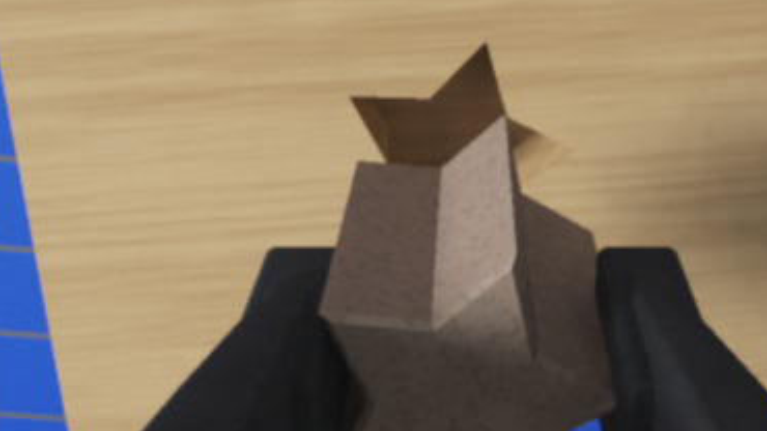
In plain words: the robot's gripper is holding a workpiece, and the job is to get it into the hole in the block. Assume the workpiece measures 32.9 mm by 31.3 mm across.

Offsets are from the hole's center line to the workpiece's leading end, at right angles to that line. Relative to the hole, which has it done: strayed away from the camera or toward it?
away

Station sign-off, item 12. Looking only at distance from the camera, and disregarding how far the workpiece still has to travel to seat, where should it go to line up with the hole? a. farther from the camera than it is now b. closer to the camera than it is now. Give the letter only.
b

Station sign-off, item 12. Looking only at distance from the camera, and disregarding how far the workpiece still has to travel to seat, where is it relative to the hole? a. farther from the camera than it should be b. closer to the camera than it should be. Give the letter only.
a

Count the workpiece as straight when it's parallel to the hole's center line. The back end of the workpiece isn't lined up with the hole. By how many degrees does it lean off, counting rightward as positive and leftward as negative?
-3°

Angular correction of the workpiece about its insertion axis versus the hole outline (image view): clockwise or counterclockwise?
counterclockwise

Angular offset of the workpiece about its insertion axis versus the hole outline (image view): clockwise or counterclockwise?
clockwise

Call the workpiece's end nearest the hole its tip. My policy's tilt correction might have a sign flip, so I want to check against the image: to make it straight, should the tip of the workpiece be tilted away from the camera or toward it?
The tip should be tilted away from the camera.

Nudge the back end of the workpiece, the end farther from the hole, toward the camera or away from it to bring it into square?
Toward the camera
